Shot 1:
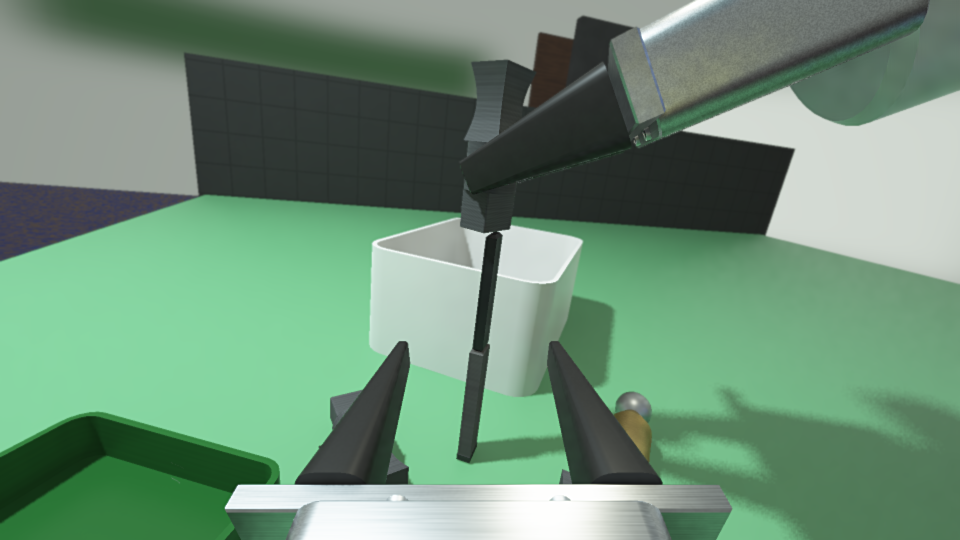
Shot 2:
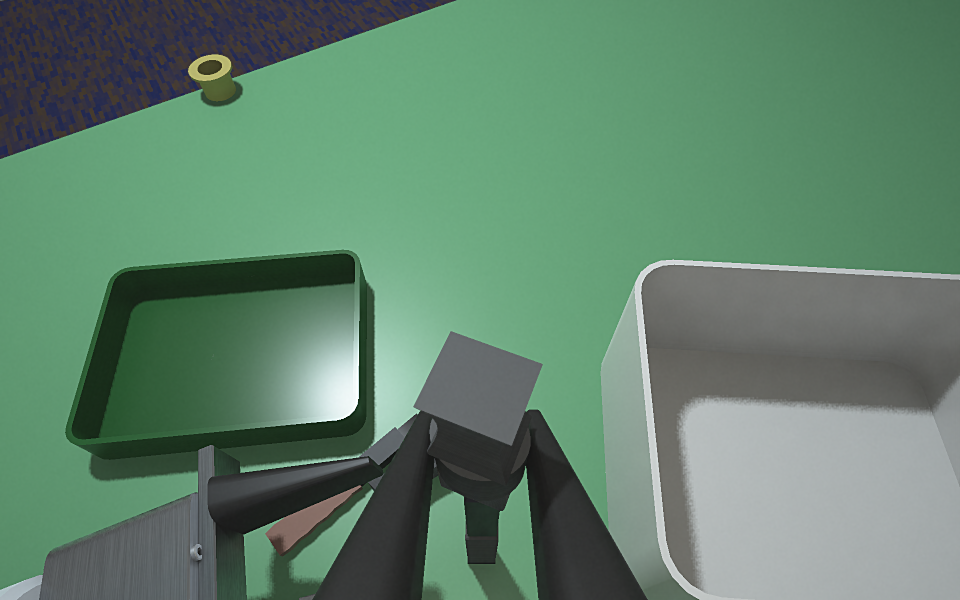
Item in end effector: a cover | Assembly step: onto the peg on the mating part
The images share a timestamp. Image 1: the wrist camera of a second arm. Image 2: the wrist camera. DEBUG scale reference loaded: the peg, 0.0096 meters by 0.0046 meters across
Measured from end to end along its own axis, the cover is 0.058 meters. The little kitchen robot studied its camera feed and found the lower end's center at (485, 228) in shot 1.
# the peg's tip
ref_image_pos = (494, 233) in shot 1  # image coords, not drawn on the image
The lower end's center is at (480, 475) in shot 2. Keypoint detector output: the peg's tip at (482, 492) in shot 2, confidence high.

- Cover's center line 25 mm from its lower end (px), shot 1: (493, 163)
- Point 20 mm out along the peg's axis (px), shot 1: (501, 182)
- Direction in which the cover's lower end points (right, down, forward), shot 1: [-0.11, 0.95, 0.29]
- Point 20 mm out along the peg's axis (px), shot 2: (482, 471)
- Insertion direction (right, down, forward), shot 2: [0.00, 0.53, 0.85]
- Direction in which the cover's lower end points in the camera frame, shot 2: [0.00, 0.53, 0.85]
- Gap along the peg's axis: 0.15 cm
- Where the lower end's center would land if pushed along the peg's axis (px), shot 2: (480, 477)
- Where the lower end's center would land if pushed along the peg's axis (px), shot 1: (485, 231)

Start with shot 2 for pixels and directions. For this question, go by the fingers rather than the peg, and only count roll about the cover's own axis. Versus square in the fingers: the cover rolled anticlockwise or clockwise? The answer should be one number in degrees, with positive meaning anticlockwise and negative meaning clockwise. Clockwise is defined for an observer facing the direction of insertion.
-22

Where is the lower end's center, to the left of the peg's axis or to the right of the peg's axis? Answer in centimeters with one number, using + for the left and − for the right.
0.06

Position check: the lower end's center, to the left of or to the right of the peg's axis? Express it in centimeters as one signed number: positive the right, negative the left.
-0.06

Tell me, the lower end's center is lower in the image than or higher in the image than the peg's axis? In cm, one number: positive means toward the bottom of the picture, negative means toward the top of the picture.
-0.40

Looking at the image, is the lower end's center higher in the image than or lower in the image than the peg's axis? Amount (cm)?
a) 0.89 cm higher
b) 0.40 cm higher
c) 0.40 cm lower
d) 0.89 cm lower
b

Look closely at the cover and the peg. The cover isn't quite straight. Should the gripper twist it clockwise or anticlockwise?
anticlockwise

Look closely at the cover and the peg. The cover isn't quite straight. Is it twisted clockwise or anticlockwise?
clockwise

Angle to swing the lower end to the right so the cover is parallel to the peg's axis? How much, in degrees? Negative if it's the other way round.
0

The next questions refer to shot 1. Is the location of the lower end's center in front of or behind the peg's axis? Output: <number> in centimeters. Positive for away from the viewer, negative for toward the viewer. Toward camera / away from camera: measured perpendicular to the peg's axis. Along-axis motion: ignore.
0.04
